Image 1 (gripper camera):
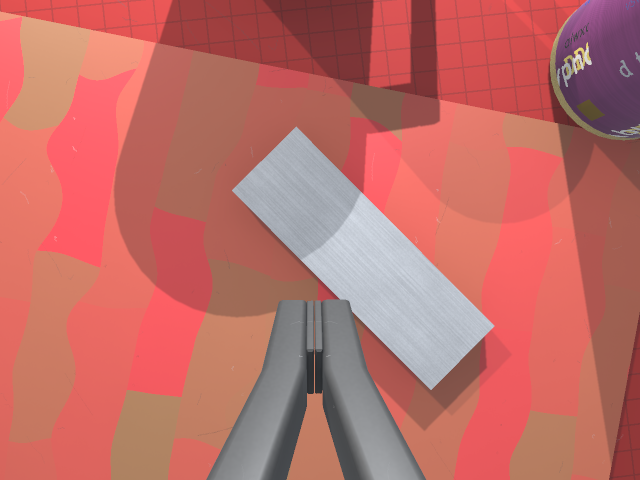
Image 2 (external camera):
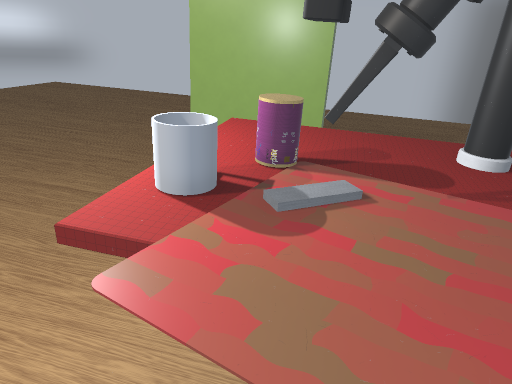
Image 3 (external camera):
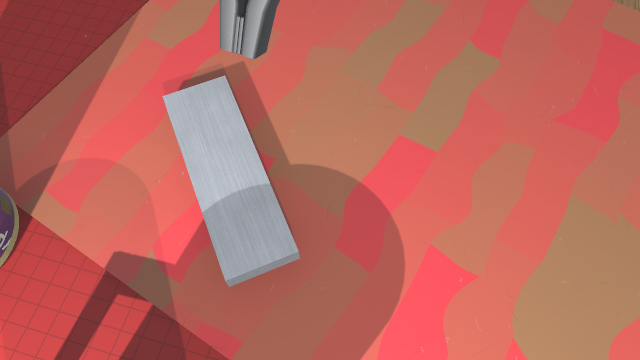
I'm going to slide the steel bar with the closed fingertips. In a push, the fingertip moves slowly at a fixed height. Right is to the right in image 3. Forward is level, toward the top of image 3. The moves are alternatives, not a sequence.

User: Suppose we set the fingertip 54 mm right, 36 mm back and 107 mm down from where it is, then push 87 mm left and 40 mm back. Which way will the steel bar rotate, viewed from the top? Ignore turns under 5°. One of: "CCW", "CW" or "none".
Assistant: CW

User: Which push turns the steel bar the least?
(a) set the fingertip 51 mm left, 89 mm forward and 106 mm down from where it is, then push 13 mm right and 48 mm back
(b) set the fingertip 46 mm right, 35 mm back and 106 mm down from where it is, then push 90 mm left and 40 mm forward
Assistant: (a)

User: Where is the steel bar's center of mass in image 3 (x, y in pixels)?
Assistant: (226, 172)

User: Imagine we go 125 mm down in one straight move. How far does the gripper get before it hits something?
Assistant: About 100 mm

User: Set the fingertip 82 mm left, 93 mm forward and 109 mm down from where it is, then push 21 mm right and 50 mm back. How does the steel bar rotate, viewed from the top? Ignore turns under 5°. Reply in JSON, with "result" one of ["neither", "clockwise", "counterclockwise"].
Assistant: {"result": "neither"}

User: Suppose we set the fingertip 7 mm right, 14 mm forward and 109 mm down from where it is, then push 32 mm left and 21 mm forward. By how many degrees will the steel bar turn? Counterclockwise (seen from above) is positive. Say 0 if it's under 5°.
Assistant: 12

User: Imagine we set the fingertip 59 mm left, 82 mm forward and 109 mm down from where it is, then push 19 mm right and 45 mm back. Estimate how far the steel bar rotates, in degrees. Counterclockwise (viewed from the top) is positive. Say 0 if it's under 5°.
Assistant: 0

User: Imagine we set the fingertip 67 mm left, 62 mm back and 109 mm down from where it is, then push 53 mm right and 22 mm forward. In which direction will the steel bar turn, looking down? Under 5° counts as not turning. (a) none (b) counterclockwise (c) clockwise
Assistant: b

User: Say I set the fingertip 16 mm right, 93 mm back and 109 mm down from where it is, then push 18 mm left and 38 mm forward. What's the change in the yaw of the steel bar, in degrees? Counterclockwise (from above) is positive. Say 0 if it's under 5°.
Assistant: 0

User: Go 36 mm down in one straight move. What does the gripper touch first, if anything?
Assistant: Nothing

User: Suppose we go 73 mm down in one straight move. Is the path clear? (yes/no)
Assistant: yes

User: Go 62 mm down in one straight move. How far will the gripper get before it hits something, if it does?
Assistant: All the way
